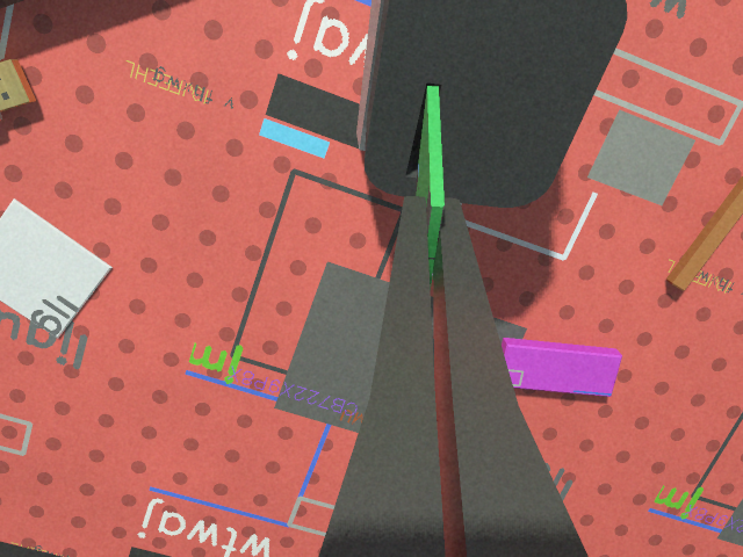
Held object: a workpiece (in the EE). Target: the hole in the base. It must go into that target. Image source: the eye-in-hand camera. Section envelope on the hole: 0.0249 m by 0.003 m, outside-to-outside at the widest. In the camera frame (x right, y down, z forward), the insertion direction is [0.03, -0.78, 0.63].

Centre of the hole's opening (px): (422, 133)
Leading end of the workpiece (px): (426, 137)
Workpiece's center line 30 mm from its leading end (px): (429, 248)
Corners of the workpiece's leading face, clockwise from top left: (427, 85), (438, 85), (425, 183), (416, 182)
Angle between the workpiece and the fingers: 0°
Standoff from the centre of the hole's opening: 6.5 mm
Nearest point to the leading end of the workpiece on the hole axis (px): (422, 154)
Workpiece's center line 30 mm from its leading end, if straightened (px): (430, 251)
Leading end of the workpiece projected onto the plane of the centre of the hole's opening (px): (425, 117)
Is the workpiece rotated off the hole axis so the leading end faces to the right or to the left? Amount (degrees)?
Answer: 0°
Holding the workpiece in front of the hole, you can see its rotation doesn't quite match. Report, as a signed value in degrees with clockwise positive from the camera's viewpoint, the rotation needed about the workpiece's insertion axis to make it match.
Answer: +5 degrees
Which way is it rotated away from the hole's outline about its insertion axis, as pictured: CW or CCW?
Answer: CCW
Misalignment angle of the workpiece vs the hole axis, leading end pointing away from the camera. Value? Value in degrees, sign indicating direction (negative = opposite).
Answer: 1
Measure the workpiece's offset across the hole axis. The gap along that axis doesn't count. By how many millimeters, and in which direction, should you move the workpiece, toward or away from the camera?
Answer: 4.3 mm away from the camera
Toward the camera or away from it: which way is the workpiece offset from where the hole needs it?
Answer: Toward
